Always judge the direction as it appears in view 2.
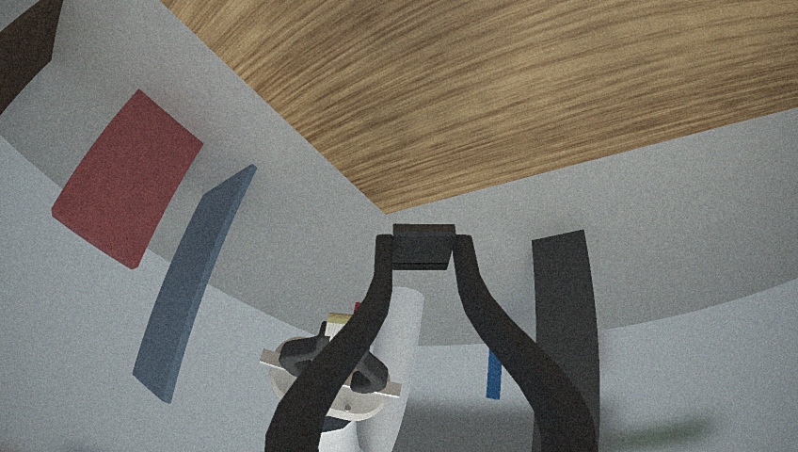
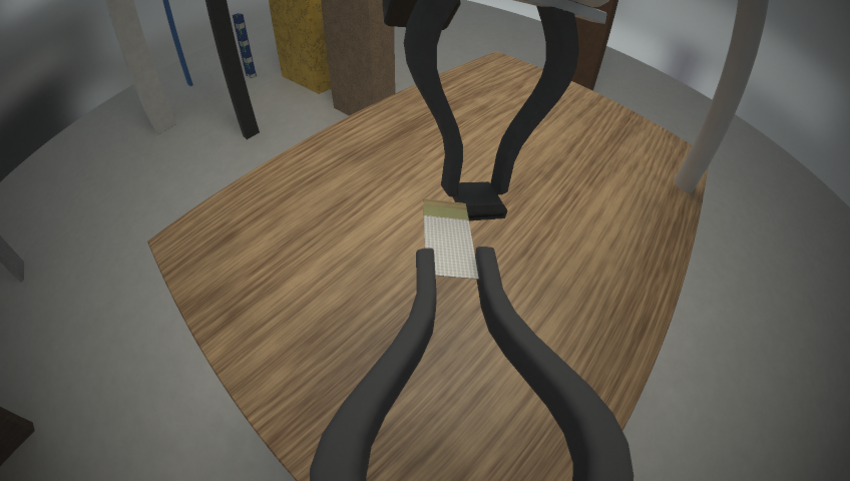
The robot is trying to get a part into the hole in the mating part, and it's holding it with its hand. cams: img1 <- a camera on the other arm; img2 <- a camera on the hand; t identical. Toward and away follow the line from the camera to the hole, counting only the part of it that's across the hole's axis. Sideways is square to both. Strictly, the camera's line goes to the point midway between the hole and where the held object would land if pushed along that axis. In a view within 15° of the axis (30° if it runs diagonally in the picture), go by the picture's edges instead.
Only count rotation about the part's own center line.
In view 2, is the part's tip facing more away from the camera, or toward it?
away
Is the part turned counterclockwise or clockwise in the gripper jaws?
clockwise
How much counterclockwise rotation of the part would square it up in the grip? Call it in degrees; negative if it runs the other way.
10
